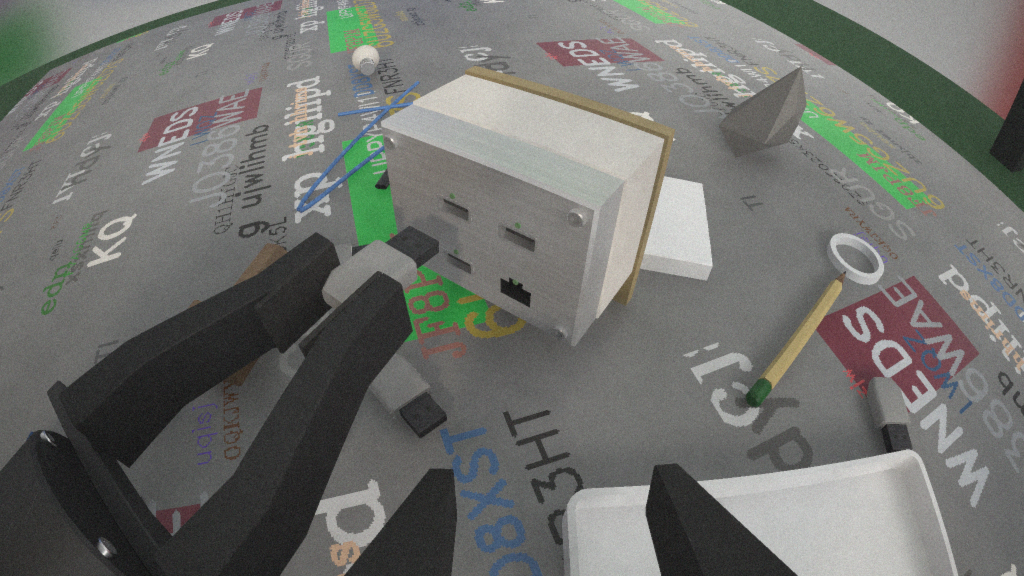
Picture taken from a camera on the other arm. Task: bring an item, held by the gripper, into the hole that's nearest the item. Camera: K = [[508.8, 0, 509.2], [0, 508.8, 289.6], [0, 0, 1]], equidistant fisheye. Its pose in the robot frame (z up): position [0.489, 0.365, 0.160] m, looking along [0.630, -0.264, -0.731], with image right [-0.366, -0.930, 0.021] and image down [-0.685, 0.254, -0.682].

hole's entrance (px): [453, 208]
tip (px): [424, 238]
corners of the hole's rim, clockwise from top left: [438, 196], [468, 209], [468, 221], [439, 208]
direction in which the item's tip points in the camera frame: [0.57, -0.54, 0.61]
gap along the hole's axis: 17.4 mm
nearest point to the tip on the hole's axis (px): [417, 237]
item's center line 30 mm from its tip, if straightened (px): [352, 298]

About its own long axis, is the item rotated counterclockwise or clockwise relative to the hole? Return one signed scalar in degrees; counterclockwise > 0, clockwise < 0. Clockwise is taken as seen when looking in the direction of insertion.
-1

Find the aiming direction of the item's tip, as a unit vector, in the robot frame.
[0.55, -0.83, -0.06]

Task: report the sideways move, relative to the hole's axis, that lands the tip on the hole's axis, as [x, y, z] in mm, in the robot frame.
[2.5, 1.6, -1.1]

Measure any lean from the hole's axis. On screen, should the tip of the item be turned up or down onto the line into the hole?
up

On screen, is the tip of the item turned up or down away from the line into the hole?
down

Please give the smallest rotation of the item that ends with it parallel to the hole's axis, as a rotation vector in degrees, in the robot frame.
[-3, -2, 0]

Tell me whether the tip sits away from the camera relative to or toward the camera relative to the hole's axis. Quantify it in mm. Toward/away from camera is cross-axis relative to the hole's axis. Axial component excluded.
toward, 2.7 mm

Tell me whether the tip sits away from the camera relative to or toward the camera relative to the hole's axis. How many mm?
toward, 2.7 mm

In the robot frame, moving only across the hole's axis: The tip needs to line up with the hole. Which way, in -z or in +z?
-z

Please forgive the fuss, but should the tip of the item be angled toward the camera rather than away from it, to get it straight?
Yes

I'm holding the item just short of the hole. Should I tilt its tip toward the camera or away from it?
Toward the camera.
